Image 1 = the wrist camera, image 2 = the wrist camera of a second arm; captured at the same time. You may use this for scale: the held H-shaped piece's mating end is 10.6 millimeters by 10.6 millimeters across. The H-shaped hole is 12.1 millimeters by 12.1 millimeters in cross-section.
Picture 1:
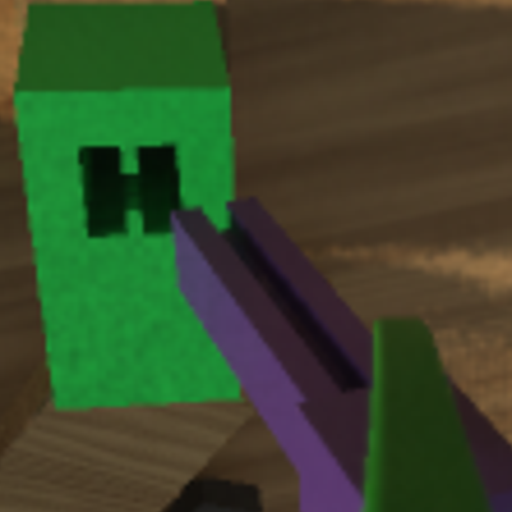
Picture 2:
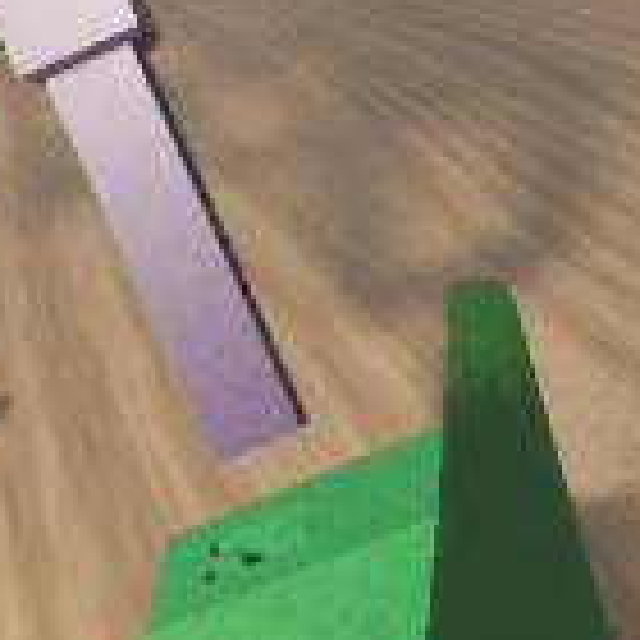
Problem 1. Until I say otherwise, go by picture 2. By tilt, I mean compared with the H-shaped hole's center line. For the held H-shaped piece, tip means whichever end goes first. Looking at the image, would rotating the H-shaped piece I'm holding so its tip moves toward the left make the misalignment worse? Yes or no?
Yes

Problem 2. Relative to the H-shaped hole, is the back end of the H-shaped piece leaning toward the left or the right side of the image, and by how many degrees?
Toward the right side, 2.4 degrees

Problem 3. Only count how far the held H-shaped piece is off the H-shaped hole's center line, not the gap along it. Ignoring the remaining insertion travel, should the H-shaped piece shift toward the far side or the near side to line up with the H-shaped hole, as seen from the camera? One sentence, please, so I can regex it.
It should shift toward the near side.

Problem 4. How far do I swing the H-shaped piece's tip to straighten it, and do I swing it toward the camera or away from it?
13.8°, away from the camera

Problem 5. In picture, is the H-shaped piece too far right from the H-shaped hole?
Yes

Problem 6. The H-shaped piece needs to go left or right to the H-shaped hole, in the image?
Left
